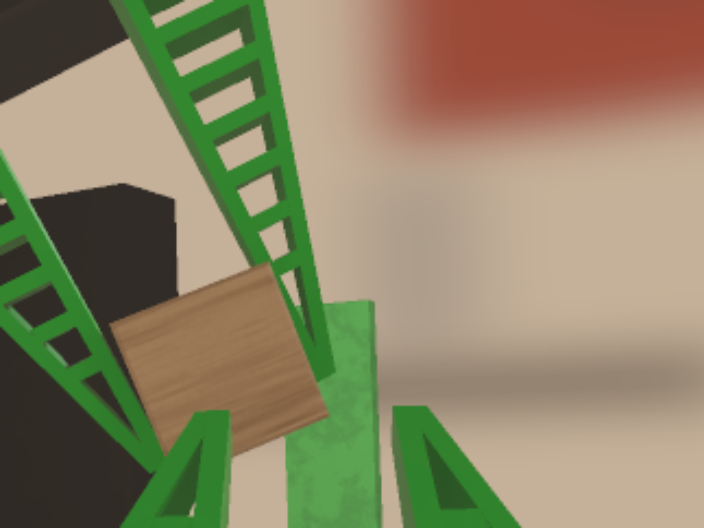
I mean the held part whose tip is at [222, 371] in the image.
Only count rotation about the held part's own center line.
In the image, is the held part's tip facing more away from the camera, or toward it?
Toward

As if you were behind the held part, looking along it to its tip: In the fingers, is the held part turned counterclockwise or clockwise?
Counterclockwise

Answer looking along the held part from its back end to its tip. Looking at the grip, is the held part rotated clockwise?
No

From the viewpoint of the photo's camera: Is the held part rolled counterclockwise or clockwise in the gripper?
Clockwise

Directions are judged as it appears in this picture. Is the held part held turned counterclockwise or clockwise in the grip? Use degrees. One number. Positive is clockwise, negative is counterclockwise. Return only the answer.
6
